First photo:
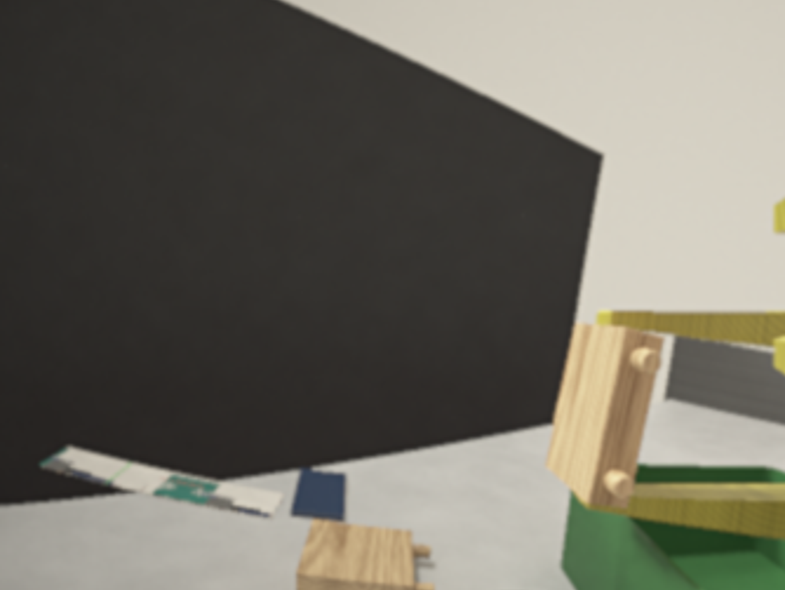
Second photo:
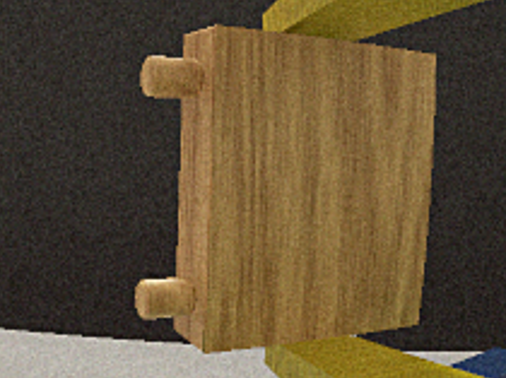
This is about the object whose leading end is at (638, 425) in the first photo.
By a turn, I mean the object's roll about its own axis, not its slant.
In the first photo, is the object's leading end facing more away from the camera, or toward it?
toward

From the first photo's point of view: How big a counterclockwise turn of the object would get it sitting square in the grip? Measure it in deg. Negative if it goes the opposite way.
6

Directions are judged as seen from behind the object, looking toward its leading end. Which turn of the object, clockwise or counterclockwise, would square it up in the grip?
clockwise

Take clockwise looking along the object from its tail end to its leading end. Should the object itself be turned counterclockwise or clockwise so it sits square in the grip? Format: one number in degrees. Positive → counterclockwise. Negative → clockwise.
-6
